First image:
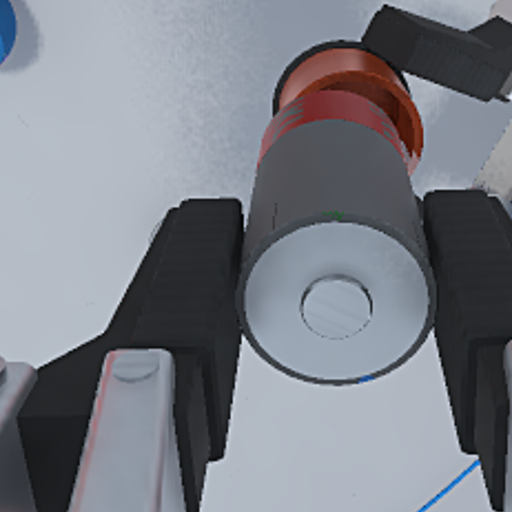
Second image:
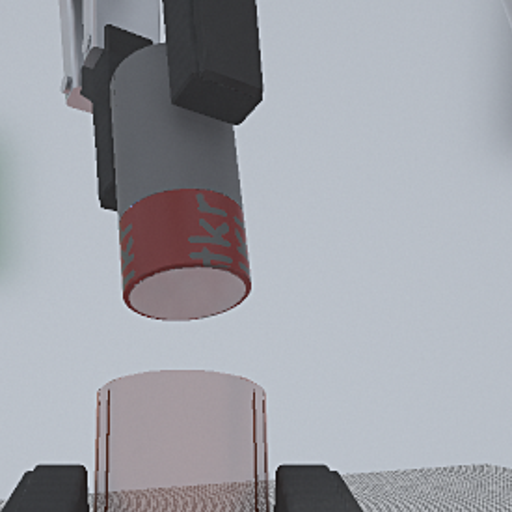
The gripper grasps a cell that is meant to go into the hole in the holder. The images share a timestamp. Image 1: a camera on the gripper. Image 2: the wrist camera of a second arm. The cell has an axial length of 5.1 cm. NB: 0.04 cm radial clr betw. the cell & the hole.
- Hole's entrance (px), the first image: x=351, y=141
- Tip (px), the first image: x=330, y=156
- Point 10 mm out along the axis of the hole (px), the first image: x=356, y=156
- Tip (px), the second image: x=187, y=295
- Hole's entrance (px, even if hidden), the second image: x=181, y=395
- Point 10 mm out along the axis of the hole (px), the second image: x=181, y=343
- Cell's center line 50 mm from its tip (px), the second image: x=169, y=87
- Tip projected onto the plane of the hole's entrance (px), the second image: x=187, y=406
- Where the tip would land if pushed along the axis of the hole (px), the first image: x=323, y=121
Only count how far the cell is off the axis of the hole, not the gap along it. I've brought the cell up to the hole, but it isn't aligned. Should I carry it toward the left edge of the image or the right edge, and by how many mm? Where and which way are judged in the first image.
The right edge, 4.7 mm
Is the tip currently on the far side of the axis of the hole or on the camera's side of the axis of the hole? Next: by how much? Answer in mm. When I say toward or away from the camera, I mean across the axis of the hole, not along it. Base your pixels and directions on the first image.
Camera's side, 5.9 mm
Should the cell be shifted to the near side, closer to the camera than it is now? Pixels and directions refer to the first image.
No
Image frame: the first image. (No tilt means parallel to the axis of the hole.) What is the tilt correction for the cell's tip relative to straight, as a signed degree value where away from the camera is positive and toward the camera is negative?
+3°
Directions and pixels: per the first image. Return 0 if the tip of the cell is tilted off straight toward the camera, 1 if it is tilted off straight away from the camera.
0
